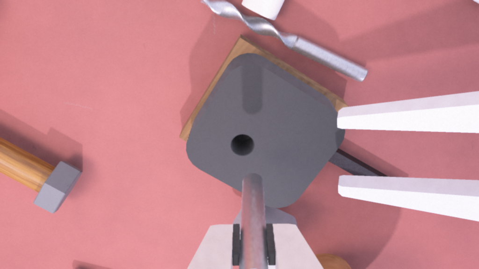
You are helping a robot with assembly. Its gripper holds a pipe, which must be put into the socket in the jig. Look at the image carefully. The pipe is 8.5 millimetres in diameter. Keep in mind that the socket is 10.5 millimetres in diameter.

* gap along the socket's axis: 26.9 mm
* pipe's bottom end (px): (252, 182)
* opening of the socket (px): (242, 145)
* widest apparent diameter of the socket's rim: 23 px
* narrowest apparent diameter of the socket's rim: 21 px
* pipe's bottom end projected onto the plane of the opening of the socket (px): (251, 154)
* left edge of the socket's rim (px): (231, 145)

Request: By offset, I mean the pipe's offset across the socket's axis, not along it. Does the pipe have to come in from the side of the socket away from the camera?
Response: Yes

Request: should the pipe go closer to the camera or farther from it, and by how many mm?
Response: closer to the camera, 4.8 mm
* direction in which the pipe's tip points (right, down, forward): [0.03, -0.38, 0.93]

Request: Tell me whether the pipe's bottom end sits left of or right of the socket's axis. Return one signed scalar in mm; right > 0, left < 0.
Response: 4.2

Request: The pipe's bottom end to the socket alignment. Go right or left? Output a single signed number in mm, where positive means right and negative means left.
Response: -4.2

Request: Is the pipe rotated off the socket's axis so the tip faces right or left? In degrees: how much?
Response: right, 1°
